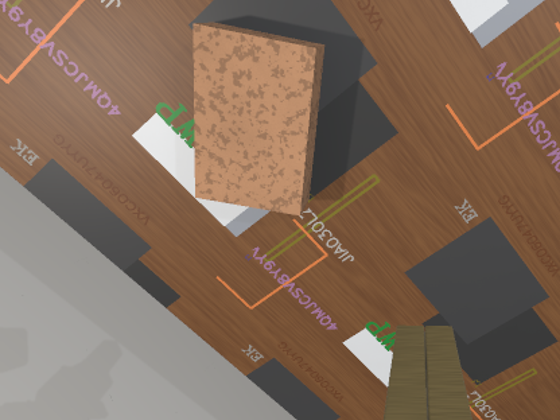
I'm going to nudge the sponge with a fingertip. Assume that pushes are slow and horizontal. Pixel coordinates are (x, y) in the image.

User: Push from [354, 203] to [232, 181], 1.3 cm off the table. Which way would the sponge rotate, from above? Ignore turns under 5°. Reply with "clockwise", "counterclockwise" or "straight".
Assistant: clockwise
